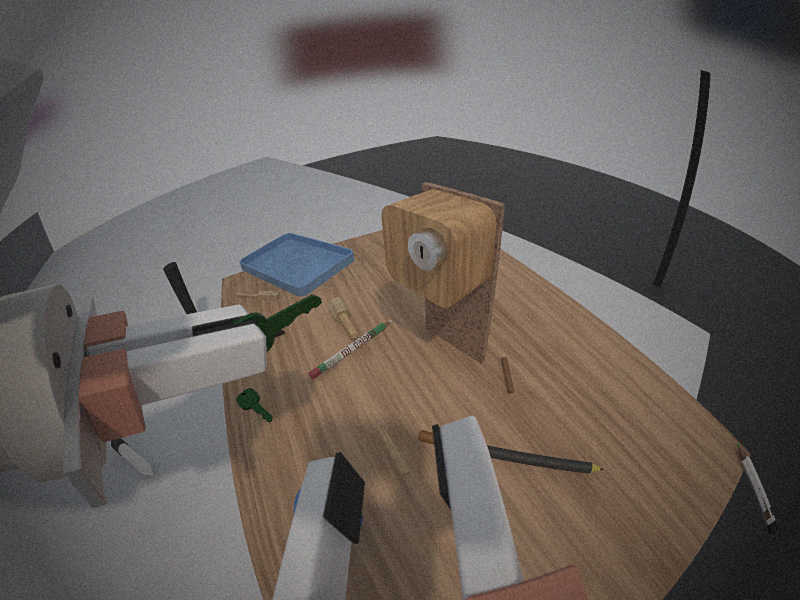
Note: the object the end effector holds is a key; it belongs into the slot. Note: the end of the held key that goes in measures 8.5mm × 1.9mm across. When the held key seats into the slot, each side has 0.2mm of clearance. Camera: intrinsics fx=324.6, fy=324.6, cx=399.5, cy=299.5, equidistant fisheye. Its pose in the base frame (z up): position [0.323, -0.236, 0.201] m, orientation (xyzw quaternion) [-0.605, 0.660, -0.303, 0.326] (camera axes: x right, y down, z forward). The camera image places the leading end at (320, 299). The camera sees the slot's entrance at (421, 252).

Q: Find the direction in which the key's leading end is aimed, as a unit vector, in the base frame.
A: [0.64, -0.77, 0.00]
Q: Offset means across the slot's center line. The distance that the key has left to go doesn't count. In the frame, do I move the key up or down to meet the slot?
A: down
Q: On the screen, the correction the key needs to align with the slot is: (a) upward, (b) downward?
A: (b) downward
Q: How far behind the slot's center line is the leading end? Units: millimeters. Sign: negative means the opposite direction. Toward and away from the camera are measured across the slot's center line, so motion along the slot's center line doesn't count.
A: -11.1
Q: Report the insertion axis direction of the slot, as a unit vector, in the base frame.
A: [0.64, -0.77, 0.00]
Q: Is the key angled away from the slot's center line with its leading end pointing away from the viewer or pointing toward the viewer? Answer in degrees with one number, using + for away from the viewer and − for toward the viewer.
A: 0
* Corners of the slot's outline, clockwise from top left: (420, 245), (422, 246), (423, 259), (420, 258)
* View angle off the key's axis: 71°
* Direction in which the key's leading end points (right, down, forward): [0.73, -0.45, 0.51]
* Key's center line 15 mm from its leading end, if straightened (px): (292, 314)
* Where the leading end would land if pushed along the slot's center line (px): (429, 242)
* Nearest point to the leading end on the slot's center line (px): (317, 308)
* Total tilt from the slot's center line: 0°
